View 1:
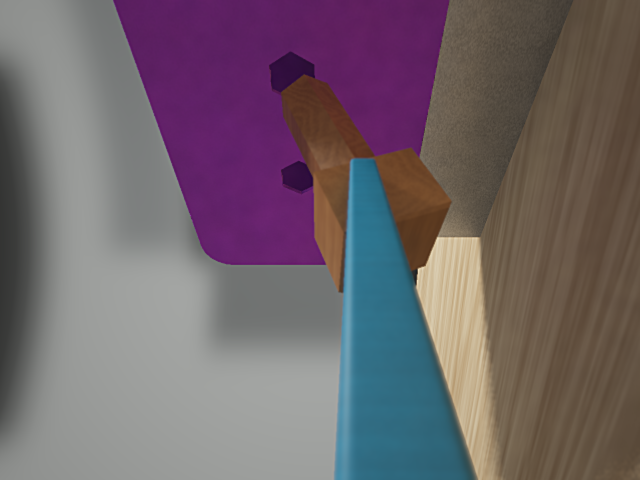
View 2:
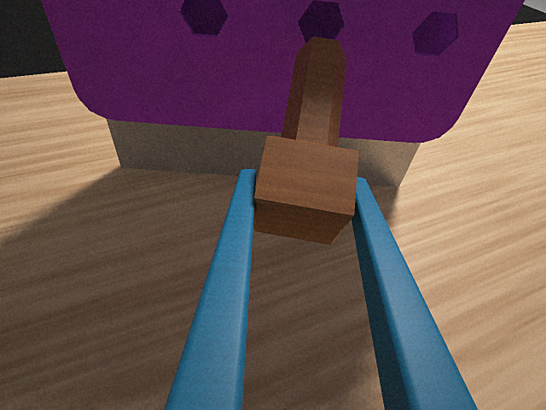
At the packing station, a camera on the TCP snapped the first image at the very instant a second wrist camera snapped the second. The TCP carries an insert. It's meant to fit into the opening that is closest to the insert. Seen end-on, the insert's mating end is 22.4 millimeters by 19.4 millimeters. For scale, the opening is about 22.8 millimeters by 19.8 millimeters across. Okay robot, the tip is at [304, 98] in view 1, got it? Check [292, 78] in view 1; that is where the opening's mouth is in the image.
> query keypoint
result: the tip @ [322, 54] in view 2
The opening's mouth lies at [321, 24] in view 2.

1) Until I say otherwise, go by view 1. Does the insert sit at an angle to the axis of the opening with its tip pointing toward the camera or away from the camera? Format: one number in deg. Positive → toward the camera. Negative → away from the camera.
+4
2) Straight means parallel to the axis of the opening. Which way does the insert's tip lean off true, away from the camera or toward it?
Toward
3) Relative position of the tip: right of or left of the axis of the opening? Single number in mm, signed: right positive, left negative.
+5.9
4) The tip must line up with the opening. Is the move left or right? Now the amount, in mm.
left, 5.9 mm
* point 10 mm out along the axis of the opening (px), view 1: [290, 88]
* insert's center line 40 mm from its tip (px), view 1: [339, 161]
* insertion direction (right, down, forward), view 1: [0.02, -0.72, 0.69]
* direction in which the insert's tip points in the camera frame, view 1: [-0.34, -0.76, 0.56]
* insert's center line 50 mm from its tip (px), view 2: [308, 149]
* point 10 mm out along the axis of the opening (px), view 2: [323, 32]
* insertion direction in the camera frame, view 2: [0.02, -0.72, 0.69]
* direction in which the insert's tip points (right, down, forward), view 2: [0.17, -0.90, 0.39]
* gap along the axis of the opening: 18.9 mm
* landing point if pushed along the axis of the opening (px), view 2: [318, 37]
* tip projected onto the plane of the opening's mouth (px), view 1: [305, 78]
